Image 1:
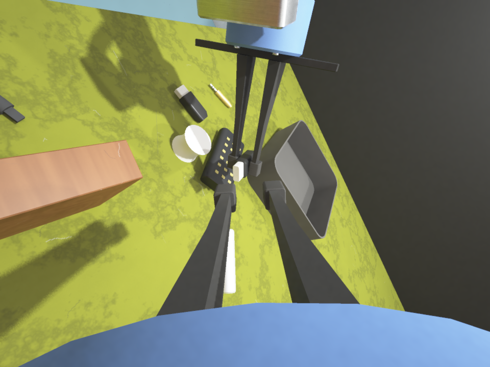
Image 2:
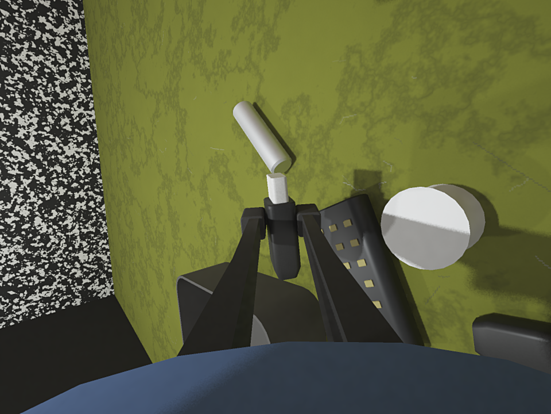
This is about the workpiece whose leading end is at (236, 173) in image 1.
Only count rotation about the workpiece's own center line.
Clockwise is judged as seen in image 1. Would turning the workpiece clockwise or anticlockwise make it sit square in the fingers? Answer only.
Clockwise
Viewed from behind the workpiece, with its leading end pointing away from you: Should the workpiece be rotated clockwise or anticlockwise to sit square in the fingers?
Anticlockwise
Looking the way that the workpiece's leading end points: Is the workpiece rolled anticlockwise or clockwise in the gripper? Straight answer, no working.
Clockwise
